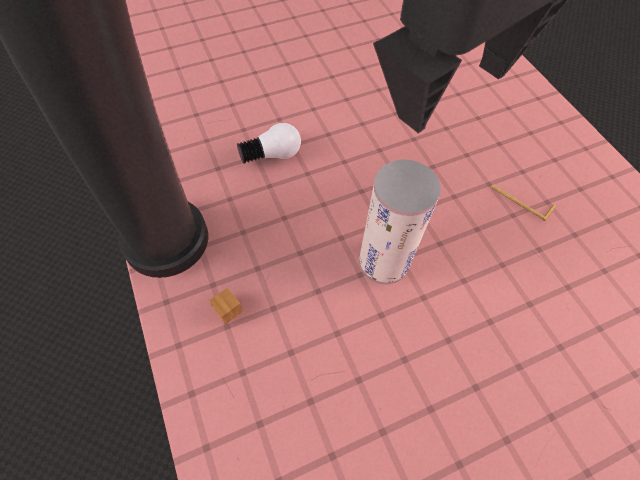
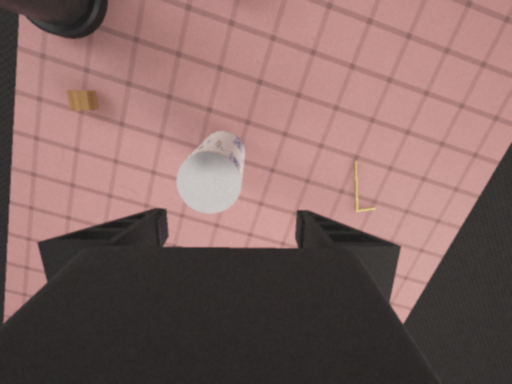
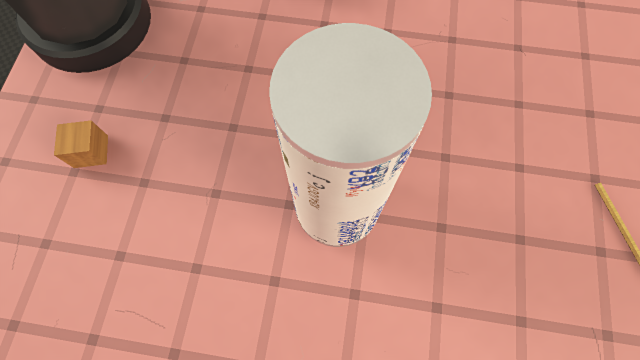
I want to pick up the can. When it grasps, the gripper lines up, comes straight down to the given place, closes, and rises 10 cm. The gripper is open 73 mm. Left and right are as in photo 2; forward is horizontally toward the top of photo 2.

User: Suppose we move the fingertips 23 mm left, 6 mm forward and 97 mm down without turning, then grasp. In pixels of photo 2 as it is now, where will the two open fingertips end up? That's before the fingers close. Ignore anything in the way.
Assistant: (170, 169) and (253, 171)

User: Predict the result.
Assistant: It's held firmly, and lifts cleanly.

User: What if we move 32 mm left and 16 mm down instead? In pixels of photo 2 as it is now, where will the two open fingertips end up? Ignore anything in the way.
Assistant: (122, 211) and (240, 213)

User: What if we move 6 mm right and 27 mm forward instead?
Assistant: (174, 176) and (309, 179)

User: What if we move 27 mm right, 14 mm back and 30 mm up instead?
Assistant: (210, 273) and (358, 275)

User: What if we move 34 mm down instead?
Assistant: (181, 201) and (288, 202)

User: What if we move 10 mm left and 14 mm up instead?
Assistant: (141, 233) and (280, 235)

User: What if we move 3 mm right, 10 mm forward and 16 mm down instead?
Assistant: (178, 196) and (297, 198)

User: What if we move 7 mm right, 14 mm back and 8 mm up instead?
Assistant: (179, 251) and (309, 253)
